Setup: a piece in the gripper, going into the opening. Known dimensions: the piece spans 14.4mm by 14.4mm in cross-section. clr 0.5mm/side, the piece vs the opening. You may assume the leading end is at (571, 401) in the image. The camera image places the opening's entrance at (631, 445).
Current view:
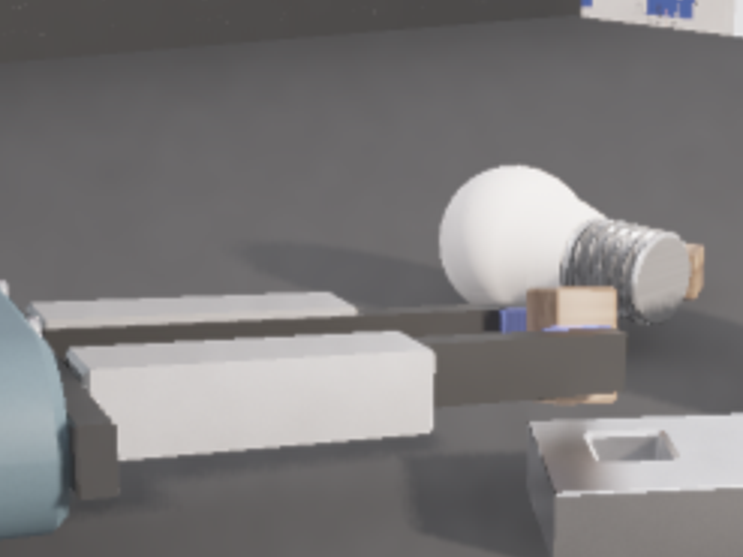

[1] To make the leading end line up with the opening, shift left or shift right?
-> Right

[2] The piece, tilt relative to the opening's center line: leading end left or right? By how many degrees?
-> Right, 2°

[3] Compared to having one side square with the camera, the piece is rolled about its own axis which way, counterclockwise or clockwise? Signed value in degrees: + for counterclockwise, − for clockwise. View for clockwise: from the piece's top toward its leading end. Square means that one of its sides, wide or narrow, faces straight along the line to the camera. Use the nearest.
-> 28

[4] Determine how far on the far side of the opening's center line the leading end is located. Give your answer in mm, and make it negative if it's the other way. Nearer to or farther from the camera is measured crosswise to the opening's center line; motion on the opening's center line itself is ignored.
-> 12.4

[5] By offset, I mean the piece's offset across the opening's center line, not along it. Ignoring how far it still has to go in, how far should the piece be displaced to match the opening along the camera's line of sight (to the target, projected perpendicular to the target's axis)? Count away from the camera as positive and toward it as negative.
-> -12.4 mm

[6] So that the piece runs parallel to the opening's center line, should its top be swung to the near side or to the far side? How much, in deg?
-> Near side, 16°

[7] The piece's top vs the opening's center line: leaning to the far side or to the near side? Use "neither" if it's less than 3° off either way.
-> Far side

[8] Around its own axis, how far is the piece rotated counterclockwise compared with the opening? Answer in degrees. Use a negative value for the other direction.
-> 19

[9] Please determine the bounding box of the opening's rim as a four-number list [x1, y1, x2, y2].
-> [588, 430, 676, 460]

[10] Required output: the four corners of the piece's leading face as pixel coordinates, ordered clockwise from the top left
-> (530, 400), (583, 398), (612, 402), (558, 404)

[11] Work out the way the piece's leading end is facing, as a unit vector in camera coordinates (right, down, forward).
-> [0.00, 0.99, 0.13]

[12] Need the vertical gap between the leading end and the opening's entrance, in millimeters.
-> 4.6 mm

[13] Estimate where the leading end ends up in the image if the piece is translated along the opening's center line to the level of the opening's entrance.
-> (570, 422)

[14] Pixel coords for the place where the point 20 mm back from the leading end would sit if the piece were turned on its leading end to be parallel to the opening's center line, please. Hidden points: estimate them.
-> (573, 309)

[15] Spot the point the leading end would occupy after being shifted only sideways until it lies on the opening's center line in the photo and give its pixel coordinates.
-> (632, 424)

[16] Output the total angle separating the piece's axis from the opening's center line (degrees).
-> 16°
